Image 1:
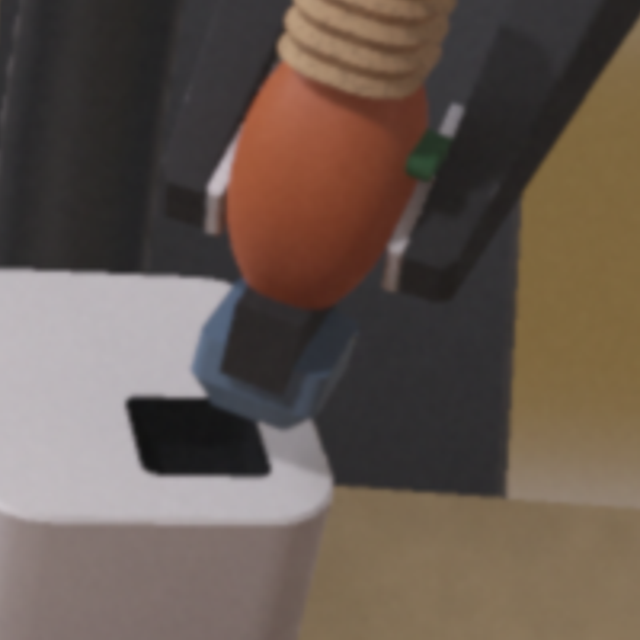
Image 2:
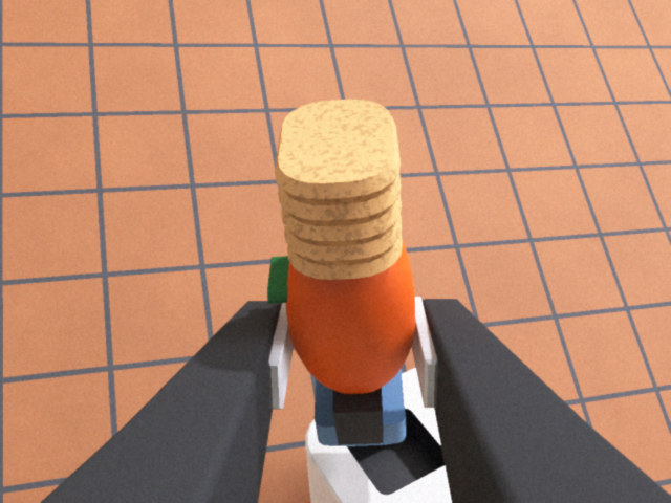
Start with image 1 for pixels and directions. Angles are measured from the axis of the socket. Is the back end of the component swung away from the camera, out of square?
Yes
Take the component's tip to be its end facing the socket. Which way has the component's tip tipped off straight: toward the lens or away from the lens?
Toward the lens, by 2°.
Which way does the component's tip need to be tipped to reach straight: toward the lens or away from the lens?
Away from the lens, by 2°.
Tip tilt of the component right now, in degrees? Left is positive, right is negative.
+3°
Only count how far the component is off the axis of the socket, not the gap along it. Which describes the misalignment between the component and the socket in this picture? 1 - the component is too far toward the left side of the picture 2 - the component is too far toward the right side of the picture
2
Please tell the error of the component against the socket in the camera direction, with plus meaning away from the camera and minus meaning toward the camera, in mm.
-1.5 mm
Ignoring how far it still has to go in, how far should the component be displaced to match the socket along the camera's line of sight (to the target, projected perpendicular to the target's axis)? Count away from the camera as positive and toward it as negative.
+1.5 mm
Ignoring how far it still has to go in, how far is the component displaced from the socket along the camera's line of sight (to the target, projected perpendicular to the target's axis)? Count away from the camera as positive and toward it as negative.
-1.5 mm
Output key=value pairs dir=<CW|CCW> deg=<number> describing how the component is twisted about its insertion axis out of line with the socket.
dir=CW deg=30
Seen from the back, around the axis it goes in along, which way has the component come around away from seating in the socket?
Clockwise
